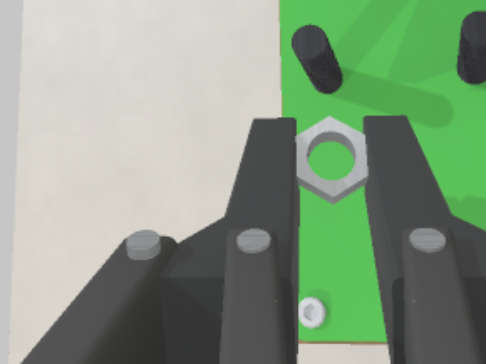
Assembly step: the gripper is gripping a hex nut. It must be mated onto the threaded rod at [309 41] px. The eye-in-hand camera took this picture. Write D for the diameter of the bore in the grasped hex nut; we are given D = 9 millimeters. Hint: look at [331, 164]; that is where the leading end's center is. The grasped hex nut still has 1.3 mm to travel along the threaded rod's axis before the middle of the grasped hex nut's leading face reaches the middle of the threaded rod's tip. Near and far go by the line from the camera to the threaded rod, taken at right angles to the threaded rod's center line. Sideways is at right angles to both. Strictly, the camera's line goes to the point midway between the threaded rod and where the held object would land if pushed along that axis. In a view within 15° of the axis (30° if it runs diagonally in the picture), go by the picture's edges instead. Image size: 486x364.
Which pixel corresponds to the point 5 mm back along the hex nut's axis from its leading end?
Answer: [331, 157]
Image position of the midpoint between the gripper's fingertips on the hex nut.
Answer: [330, 158]
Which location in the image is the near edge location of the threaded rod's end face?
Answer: [318, 56]
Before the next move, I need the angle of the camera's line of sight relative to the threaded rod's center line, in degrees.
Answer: 20
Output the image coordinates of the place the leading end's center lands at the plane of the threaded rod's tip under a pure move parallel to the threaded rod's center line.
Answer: [332, 165]
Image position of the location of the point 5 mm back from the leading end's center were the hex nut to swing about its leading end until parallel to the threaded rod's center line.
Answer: [327, 160]
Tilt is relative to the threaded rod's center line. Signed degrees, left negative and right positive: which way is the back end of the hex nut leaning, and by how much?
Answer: +9°
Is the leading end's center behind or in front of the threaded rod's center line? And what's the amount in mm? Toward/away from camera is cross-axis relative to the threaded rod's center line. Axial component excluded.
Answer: 24.0 mm in front
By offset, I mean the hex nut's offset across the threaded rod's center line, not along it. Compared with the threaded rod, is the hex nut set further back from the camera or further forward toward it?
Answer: Further forward
